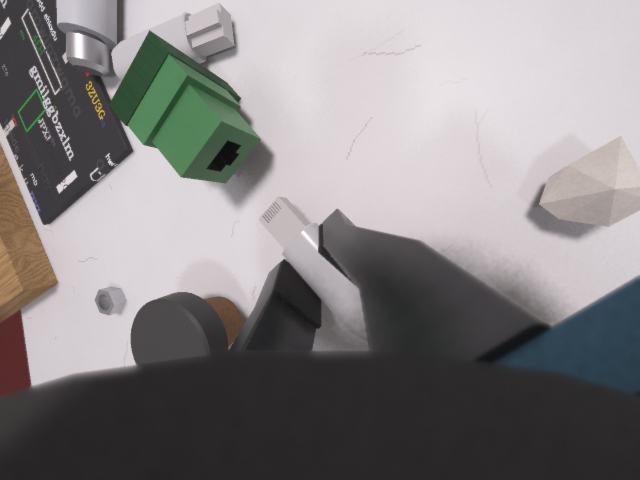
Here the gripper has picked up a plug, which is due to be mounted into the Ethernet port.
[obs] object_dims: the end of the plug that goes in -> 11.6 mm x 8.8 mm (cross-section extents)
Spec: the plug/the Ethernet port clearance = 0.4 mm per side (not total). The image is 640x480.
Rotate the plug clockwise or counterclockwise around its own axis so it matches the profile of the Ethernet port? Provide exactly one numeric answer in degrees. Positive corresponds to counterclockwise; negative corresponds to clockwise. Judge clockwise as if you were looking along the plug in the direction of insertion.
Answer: +2
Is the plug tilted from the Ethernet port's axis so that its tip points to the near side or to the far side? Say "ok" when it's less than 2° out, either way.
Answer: ok
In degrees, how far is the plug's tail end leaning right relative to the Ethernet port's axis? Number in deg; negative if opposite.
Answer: +1
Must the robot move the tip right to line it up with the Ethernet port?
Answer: No
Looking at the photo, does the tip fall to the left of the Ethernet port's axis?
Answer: No
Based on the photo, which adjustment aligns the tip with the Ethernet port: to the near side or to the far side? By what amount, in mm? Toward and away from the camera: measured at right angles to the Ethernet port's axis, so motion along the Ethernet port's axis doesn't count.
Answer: 11.7 mm to the near side
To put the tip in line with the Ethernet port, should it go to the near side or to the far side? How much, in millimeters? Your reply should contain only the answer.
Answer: 11.7 mm to the near side
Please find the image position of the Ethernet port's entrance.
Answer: (224, 156)
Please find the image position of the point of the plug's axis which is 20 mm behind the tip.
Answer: (307, 248)
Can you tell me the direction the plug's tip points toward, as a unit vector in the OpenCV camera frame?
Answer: [-0.66, -0.73, 0.15]
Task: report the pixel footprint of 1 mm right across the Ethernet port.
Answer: 3.0
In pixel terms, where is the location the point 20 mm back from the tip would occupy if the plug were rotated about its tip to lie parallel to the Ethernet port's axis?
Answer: (306, 248)
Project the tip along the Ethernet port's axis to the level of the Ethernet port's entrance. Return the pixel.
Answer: (238, 168)
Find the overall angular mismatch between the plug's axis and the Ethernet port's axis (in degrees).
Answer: 1
